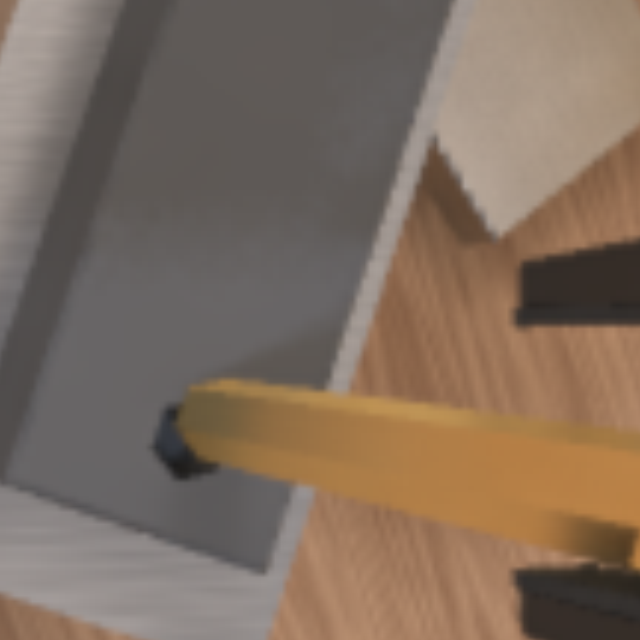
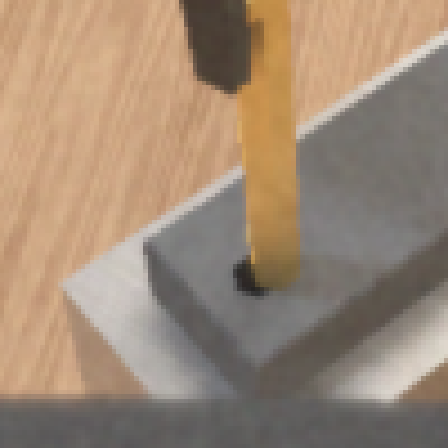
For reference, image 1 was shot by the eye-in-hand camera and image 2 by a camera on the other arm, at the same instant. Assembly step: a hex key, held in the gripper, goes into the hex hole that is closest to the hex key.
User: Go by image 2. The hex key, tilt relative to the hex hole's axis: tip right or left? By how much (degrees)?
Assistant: Right, 1 degree
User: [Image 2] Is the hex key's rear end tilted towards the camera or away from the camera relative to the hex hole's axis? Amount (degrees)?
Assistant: Towards, 1 degree
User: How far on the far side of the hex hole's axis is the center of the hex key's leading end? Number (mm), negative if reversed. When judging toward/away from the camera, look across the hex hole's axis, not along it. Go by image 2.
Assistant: 0.7
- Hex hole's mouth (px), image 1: [190, 440]
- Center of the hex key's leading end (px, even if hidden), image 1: [211, 418]
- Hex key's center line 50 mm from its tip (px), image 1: [475, 468]
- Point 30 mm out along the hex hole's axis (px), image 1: [325, 461]
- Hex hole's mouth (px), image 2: [257, 275]
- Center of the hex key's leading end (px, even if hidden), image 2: [276, 270]
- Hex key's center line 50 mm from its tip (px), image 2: [264, 98]
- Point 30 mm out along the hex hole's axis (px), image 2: [253, 176]
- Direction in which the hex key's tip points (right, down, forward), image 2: [0.04, 0.56, 0.82]
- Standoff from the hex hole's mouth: 0.3 mm
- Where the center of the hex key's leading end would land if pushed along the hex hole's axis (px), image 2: [276, 271]
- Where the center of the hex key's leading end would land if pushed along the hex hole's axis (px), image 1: [210, 418]
